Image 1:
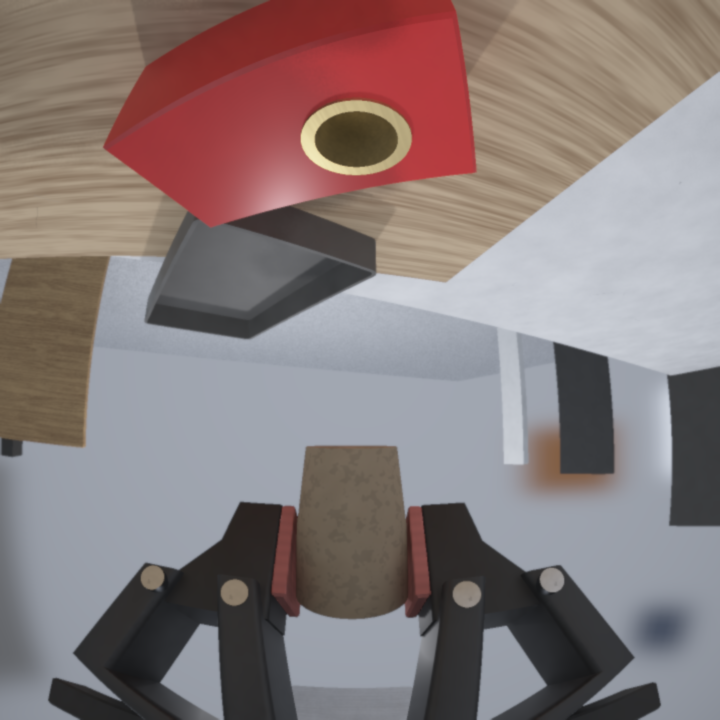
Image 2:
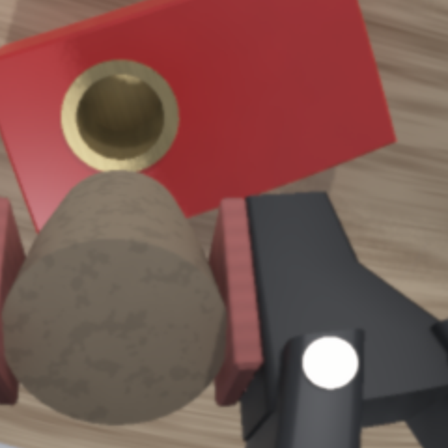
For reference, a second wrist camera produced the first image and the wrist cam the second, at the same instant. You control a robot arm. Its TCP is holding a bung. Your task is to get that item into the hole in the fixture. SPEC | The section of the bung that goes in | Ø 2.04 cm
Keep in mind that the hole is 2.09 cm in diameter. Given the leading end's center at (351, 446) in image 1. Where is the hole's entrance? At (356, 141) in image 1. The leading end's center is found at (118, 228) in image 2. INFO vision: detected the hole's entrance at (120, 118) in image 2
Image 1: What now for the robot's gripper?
Move the bung 0.8 mm right. Then slide it straight in.
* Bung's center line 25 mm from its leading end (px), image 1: (351, 573)
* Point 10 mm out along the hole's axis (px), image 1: (356, 170)
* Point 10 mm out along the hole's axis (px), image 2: (119, 127)
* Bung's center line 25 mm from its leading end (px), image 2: (115, 316)
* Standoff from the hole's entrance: 71.9 mm
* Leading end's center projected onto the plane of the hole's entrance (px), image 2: (123, 116)
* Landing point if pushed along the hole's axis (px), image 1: (352, 142)
